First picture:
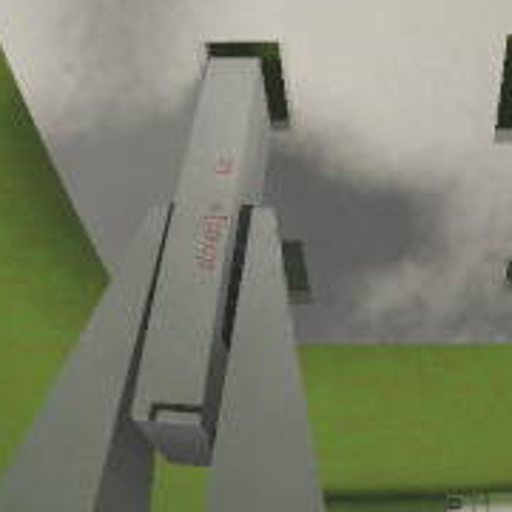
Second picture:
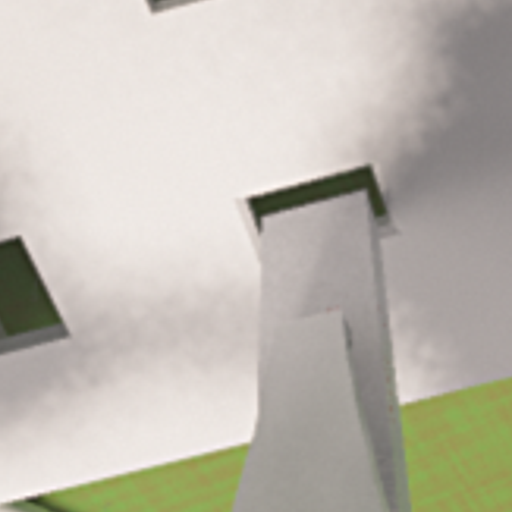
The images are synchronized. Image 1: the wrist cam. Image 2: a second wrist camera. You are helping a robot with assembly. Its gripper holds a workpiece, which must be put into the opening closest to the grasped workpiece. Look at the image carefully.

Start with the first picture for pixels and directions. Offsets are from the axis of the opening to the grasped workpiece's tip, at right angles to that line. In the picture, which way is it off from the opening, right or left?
left
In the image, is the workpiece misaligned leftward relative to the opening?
Yes
